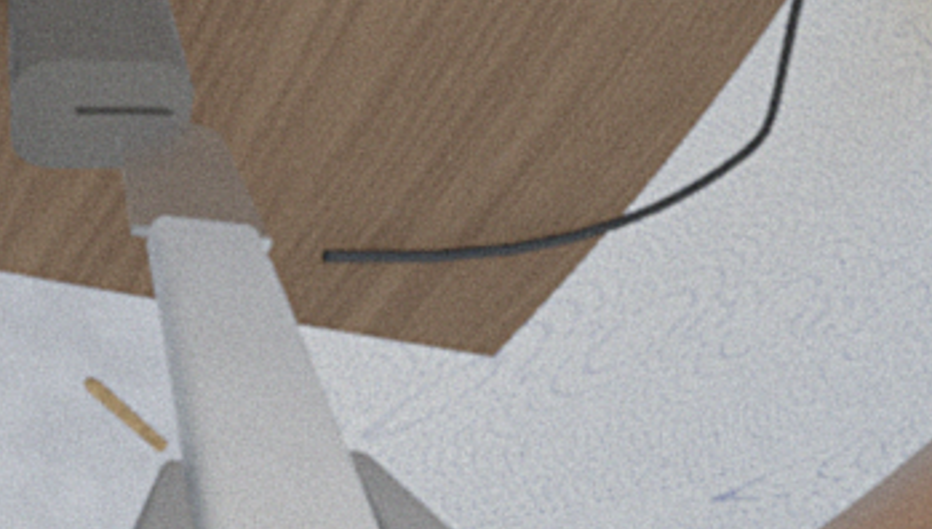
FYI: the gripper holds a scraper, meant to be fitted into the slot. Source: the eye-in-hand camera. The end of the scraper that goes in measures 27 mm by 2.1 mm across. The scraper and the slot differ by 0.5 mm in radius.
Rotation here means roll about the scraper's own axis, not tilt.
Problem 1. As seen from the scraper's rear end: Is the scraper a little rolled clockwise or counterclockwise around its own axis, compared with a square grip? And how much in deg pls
clockwise, 5 degrees
